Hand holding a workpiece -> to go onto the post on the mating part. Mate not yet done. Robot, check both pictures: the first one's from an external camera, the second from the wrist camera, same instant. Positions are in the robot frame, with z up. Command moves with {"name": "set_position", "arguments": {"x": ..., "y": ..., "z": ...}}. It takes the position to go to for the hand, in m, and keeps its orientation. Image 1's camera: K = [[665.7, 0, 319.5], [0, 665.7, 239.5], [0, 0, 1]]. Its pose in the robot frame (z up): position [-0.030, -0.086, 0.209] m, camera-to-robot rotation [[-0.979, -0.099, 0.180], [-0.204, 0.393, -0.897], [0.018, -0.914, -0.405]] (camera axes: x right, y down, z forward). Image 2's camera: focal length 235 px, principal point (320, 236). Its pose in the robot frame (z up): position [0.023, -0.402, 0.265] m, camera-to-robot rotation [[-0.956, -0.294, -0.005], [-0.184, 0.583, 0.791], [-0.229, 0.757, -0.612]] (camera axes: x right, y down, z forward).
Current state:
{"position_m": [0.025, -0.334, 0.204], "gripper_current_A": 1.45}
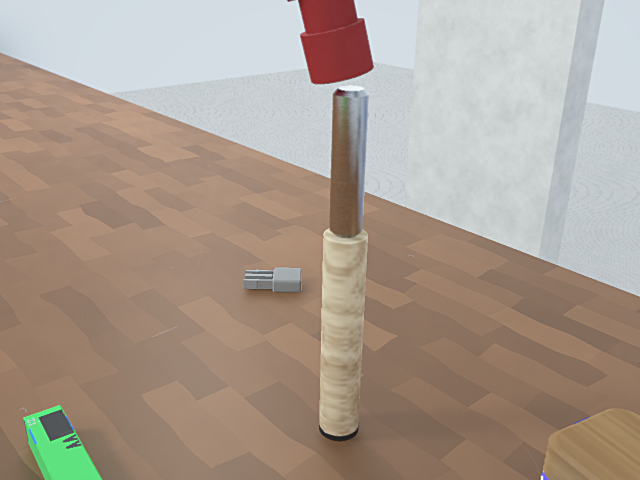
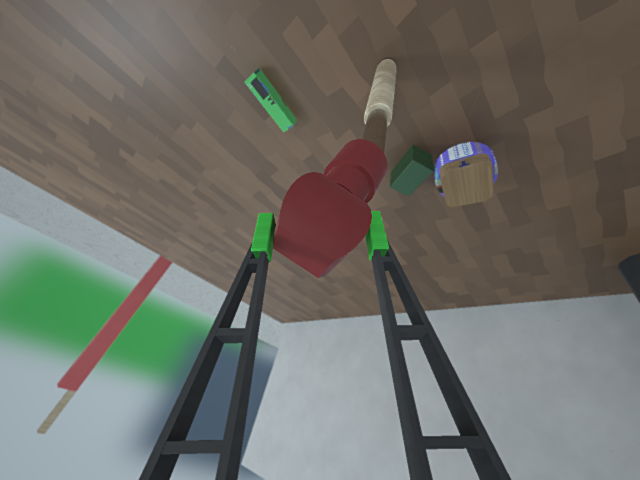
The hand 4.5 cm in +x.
{"name": "set_position", "arguments": {"x": 0.070, "y": -0.334, "z": 0.204}}
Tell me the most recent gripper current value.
1.45 A
